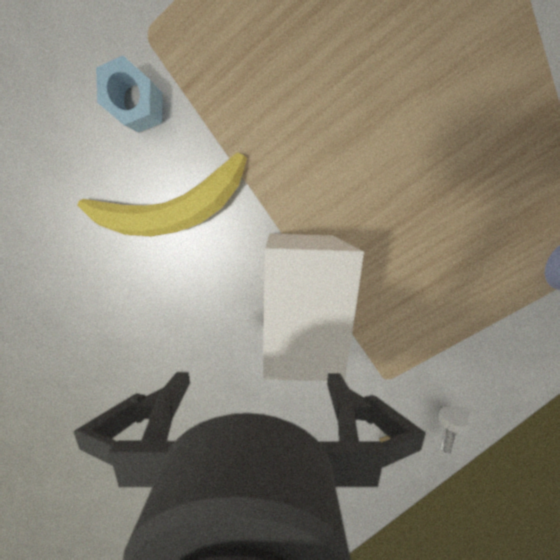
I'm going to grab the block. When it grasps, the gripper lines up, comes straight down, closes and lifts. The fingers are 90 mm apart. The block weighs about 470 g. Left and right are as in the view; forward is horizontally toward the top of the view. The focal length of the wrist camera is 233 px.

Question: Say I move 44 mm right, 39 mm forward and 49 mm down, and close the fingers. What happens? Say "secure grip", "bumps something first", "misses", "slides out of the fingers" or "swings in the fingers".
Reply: secure grip

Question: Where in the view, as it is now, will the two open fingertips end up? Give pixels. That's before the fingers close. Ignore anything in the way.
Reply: (260, 294) and (371, 296)

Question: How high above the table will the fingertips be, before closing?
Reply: 54 mm

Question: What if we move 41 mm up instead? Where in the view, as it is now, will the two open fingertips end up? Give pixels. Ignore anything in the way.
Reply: (160, 436) and (344, 436)

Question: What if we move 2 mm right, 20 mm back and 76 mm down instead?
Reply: (221, 341) and (312, 342)

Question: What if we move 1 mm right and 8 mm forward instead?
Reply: (189, 366) and (328, 368)

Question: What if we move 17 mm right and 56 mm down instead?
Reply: (231, 333) and (332, 334)
